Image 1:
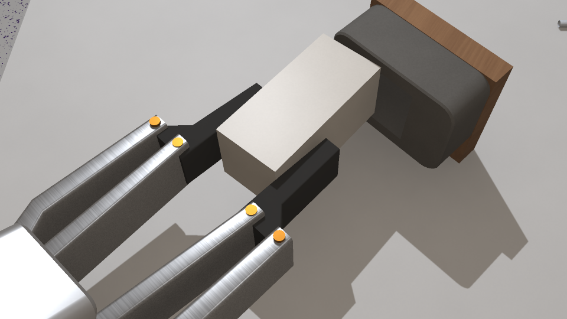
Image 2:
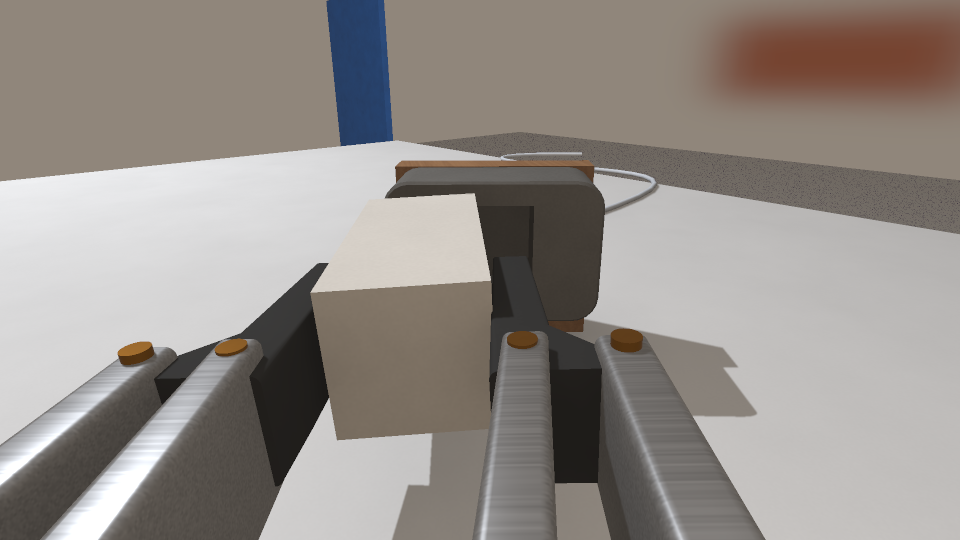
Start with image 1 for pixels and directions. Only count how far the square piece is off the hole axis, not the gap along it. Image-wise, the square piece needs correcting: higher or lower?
Lower
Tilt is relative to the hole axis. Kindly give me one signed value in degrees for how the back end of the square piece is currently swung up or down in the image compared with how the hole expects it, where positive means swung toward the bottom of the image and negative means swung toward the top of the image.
+5°
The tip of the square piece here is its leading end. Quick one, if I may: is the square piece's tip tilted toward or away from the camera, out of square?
Away
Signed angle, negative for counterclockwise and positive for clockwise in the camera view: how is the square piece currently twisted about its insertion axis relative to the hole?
-2°
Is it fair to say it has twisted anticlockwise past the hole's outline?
Yes
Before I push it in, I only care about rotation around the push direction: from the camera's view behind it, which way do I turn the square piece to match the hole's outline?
Clockwise
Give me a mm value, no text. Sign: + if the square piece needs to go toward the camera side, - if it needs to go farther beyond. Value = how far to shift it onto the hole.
3.8
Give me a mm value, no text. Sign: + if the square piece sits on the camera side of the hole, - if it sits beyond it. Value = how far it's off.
-3.8
